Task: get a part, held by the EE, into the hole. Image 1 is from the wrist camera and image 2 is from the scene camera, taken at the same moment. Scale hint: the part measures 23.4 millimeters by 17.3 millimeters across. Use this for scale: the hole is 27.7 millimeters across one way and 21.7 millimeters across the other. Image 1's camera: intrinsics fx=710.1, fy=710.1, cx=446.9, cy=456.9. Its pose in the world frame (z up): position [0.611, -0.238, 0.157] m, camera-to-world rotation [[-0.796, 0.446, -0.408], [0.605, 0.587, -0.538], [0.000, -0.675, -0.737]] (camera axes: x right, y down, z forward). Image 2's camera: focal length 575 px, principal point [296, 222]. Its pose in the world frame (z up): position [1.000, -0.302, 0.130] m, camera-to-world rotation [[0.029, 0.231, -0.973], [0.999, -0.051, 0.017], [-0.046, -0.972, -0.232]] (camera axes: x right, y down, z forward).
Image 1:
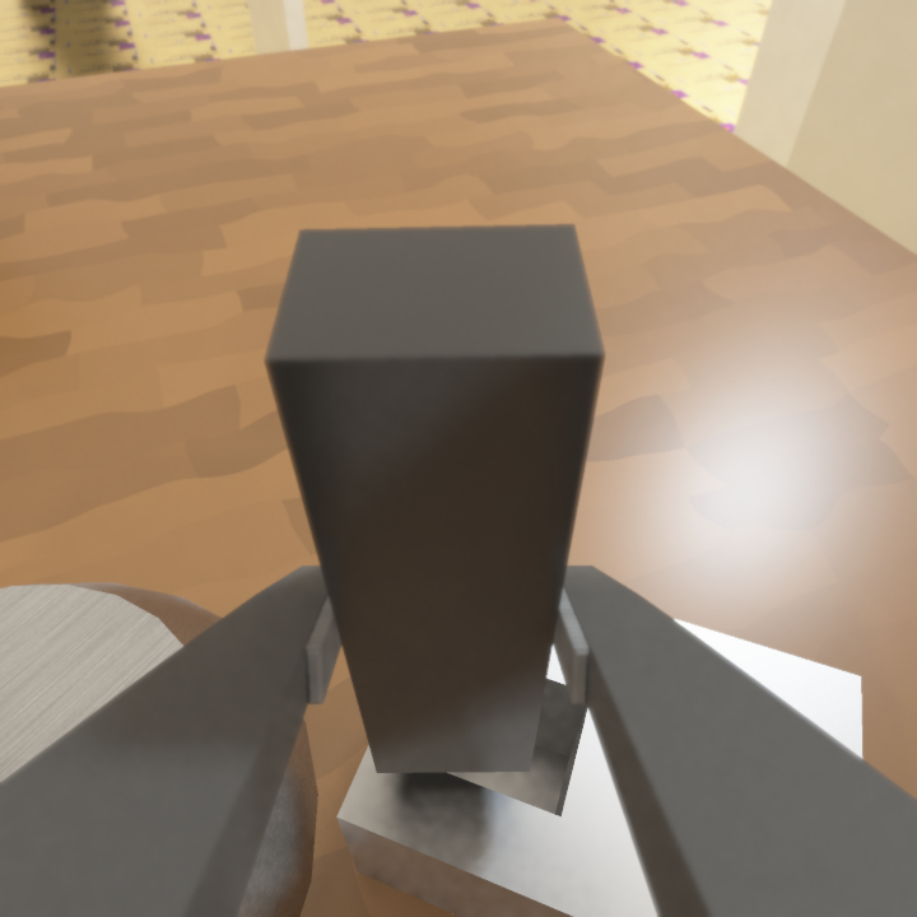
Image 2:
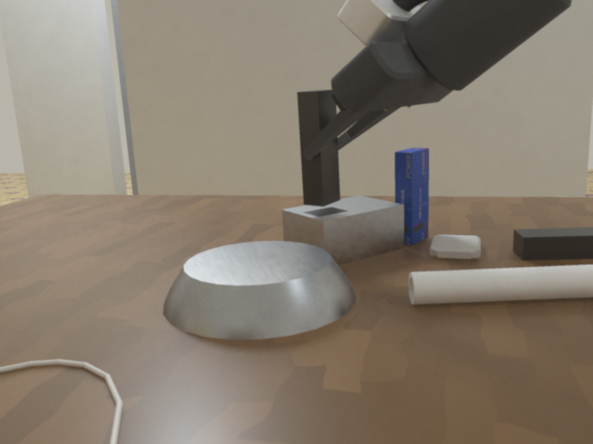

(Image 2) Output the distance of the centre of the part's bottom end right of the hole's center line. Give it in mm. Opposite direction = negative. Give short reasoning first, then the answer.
Lower end at [322, 202], hole at [325, 211]
Gap along the axis ≈ 8.9 mm
Pushed straight in, it lands at [322, 214]
Its miss has a component of 3.0 px left
Scale that way ≈ 1.33 px/mm
Offset = 3.0 / 1.33 = 2.3 mm
Final answer: -2.3
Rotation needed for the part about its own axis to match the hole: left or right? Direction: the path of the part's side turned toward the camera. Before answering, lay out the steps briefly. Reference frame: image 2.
Across its lower end, its midline runs from [312, 201] to [332, 203]
Matched to the hole, that would run from [315, 200] to [329, 204]
So it's rolled about 21° right
Final answer: Left
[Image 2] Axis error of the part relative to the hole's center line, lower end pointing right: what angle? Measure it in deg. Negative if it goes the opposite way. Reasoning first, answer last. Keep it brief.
Lower end at [322, 202]
50 mm back along its center line: [318, 134]
If it were straight, that would be at [319, 134]
The difference has a component of 1.0 px left
At about 1.39 px/mm, that's 1.0 / 1.39 = 0.7 mm
Its tail end leans asin(0.7 / 50) = 1° that way, so its lower end points right
Final answer: 1
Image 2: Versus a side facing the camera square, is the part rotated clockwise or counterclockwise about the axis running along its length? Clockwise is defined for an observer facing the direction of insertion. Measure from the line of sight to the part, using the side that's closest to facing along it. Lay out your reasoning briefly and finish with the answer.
Across its lower end, its midline runs from [312, 201] to [332, 203]
Square to the camera, that would run from [310, 203] to [333, 201]
So it's rolled about 34° clockwise
Final answer: Clockwise
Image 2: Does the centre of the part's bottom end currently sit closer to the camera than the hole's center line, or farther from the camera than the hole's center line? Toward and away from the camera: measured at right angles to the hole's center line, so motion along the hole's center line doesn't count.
Closer
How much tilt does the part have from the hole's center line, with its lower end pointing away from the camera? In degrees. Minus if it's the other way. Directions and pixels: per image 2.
1
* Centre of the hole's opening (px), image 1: [498, 723]
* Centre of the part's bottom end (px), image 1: [452, 716]
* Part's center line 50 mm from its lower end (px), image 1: [445, 529]
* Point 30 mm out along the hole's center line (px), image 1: [509, 638]
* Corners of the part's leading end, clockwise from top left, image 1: [383, 667], [521, 665], [529, 771], [376, 773]
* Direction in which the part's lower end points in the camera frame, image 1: [0.02, 0.68, 0.74]
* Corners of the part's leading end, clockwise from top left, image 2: [303, 204], [321, 198], [340, 200], [323, 206]
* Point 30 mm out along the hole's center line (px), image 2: [324, 172]
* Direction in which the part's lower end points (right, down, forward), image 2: [0.06, 0.97, 0.25]
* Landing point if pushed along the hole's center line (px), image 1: [452, 737]
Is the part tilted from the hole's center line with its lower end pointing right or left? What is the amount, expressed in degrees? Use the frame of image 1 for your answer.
Right, 1°
